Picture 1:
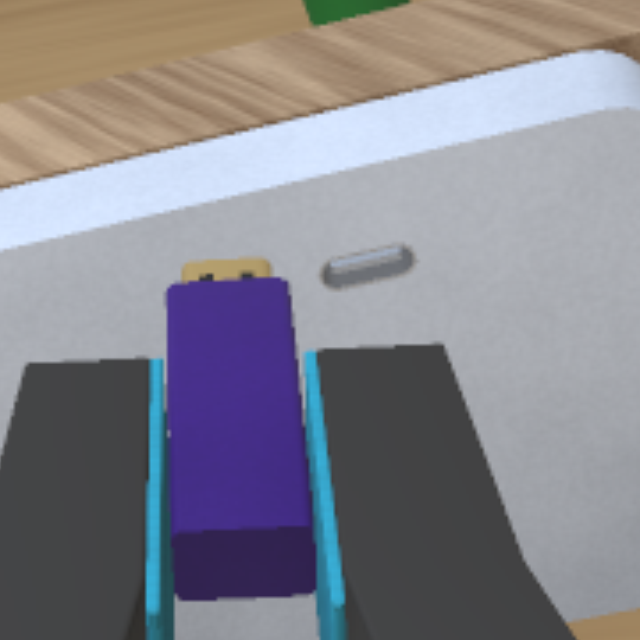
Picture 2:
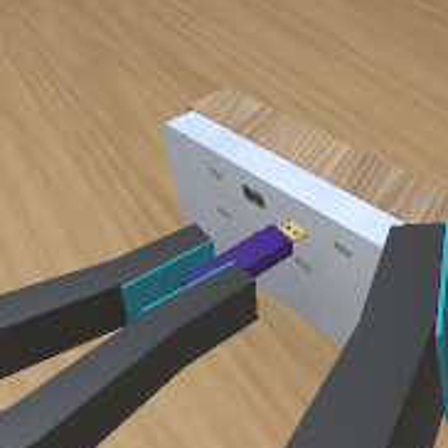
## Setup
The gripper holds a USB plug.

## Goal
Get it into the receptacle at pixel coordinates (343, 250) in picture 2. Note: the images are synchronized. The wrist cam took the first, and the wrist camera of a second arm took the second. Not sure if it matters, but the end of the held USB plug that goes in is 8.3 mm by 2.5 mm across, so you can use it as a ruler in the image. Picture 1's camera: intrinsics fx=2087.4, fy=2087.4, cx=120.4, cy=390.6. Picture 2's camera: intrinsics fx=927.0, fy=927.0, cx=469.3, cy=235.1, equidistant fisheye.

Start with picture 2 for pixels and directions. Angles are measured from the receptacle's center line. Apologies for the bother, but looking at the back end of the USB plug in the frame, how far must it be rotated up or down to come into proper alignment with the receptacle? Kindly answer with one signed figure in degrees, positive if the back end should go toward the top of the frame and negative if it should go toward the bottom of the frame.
+2°

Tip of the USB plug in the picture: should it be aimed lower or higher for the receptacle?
lower

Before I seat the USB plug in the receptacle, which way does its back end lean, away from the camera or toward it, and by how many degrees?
Away from the camera, by 2 degrees.

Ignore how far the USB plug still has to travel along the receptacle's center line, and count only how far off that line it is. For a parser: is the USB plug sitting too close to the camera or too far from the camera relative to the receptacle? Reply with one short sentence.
It is too far from the camera.

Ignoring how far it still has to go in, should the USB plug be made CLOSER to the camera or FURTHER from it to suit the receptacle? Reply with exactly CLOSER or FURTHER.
CLOSER

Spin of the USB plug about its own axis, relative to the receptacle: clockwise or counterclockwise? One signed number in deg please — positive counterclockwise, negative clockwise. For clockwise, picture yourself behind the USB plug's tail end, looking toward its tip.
-11

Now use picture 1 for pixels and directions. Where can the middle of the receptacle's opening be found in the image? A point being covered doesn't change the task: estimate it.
[367, 267]

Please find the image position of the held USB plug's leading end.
[226, 269]

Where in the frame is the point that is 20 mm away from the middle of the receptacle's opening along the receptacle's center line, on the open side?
[386, 376]

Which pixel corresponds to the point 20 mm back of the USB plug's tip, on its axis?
[233, 392]

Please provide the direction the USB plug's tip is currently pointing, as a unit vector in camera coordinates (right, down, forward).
[0.01, -0.56, 0.83]

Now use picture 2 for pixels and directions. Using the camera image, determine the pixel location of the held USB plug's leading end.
[300, 228]

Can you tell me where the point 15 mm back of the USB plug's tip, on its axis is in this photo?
[263, 250]

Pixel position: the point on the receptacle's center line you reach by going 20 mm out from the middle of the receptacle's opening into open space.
[294, 279]

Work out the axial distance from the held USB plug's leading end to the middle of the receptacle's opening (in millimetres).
7

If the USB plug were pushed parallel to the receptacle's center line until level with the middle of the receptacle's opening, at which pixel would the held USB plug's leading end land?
[316, 219]

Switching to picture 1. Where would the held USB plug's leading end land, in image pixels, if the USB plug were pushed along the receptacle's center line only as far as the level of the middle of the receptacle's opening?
[224, 235]
